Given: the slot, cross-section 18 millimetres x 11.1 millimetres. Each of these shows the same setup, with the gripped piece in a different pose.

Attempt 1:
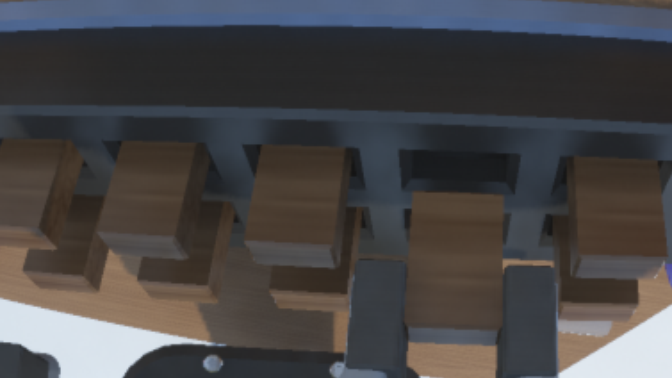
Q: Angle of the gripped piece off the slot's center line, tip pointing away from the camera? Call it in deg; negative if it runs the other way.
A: 0.0

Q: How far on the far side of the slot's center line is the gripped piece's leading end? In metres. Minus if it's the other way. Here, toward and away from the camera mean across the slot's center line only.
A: 0.0000

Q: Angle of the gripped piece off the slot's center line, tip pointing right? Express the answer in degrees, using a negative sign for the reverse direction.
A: 0.0

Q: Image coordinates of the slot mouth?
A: (458, 173)

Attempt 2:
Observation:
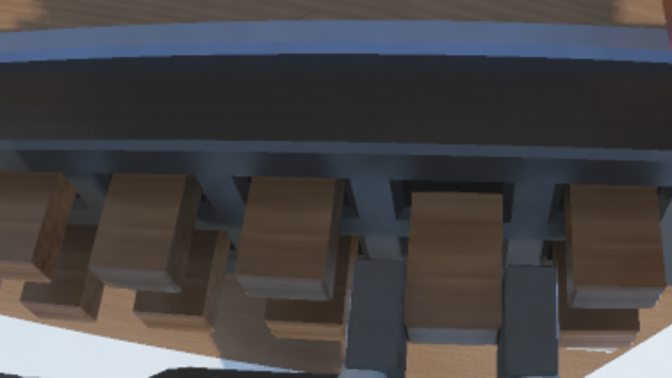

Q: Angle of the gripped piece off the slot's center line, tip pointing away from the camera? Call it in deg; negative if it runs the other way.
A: 0.0

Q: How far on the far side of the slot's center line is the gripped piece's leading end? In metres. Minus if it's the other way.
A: -0.0002

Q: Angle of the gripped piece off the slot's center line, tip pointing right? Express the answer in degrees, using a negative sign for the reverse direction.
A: 0.0

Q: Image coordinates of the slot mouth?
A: (452, 202)

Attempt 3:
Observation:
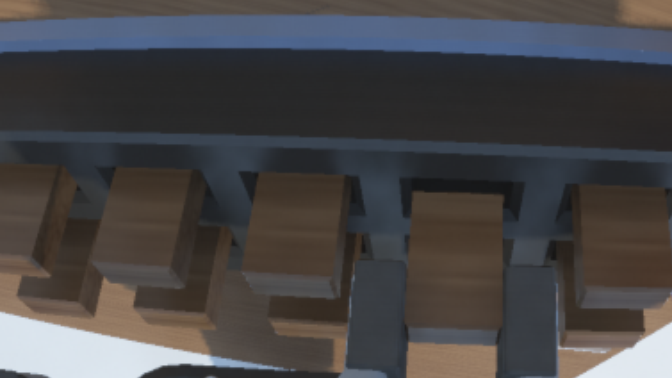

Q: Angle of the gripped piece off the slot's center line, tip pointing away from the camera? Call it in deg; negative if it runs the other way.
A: 0.0

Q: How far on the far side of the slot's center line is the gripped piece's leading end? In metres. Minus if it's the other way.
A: 0.0005

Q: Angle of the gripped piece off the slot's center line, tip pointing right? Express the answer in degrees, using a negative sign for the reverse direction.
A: 0.0

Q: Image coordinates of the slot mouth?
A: (461, 200)

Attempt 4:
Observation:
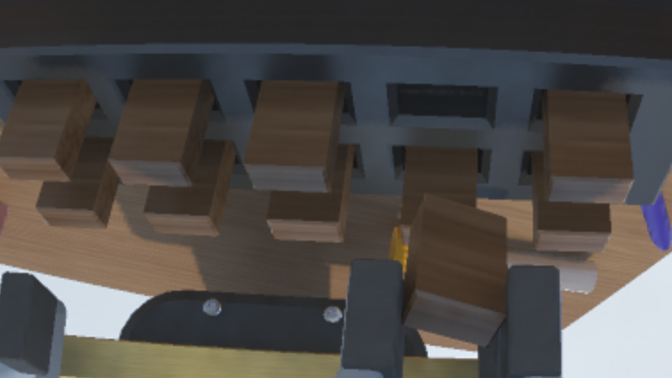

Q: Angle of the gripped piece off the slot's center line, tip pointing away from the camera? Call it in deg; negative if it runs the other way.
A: 21.2

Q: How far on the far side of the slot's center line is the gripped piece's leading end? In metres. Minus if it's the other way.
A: 0.0022

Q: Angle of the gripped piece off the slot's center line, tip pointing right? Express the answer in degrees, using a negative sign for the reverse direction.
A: 1.0

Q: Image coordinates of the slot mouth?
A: (441, 107)

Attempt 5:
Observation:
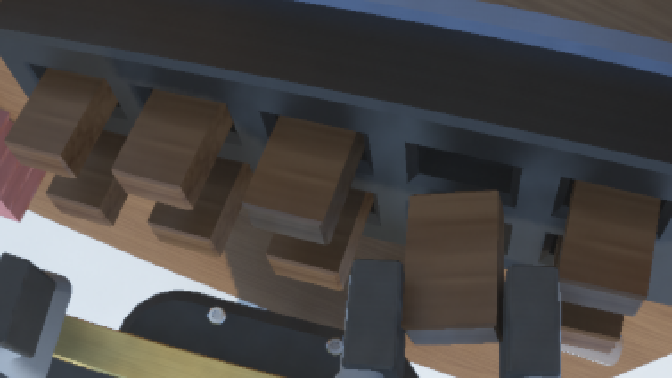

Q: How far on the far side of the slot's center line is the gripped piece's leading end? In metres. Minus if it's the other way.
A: -0.0017

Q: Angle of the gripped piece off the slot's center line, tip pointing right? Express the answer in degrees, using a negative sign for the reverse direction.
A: -11.9

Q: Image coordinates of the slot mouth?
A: (462, 176)

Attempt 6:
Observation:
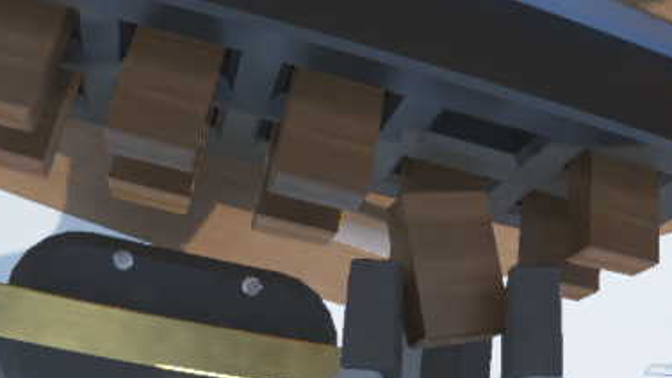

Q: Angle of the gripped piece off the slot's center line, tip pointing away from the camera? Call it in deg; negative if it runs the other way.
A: -5.9

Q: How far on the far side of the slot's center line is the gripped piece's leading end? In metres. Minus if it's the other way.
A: -0.0019

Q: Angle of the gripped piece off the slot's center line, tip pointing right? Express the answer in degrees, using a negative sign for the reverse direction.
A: -15.9

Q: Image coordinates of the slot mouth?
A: (483, 139)

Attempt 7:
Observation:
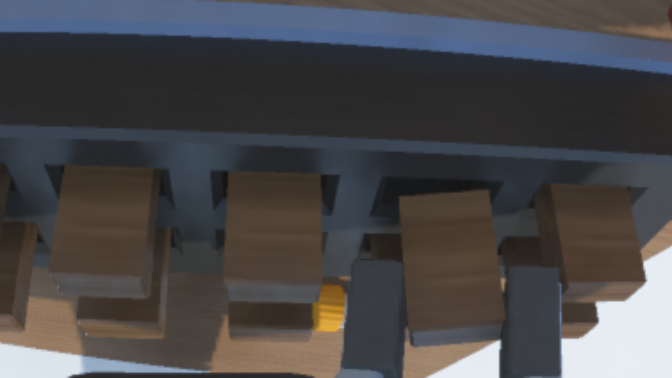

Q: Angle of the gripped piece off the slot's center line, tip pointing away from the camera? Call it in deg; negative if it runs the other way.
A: 1.9

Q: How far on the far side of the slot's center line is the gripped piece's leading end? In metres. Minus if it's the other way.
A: 0.0010

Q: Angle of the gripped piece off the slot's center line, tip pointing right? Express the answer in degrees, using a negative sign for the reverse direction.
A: -0.2

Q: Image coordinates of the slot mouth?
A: (435, 199)

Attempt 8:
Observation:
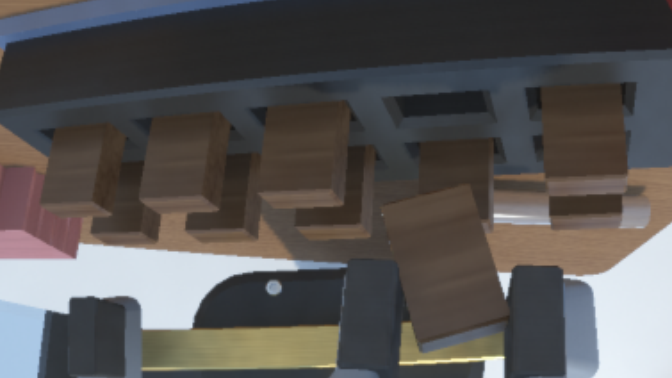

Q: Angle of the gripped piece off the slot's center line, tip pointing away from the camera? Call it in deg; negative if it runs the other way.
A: 3.5

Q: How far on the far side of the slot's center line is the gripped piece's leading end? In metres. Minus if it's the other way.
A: -0.0118

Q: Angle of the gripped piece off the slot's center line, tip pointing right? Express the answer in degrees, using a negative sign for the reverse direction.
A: -16.3

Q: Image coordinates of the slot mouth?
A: (440, 110)
